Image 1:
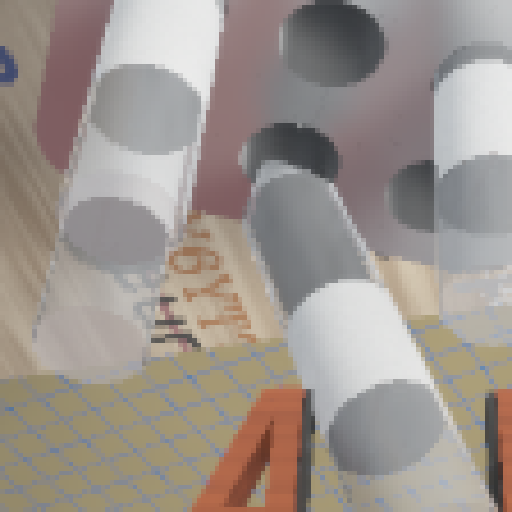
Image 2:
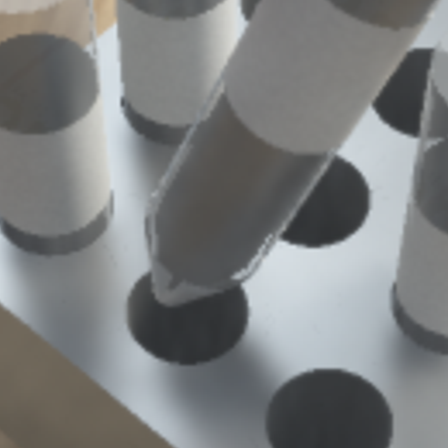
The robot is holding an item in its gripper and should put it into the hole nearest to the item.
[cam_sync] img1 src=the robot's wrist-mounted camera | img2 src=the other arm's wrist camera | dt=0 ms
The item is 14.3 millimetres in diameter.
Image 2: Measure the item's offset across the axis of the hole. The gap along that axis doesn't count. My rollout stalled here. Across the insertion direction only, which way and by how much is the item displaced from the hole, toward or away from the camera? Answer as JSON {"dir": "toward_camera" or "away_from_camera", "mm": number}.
{"dir": "away_from_camera", "mm": 1.3}
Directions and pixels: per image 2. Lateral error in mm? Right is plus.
-2.2 mm
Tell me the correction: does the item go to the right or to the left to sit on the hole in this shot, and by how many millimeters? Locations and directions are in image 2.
To the right, 2.2 millimeters
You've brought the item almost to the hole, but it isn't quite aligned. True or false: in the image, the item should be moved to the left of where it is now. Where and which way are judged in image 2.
False
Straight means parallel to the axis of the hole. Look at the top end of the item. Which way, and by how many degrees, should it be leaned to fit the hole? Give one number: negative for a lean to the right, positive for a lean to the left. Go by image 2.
+20°
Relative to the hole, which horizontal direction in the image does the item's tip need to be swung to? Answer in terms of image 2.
Right
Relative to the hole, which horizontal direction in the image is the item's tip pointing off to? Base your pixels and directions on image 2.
Left
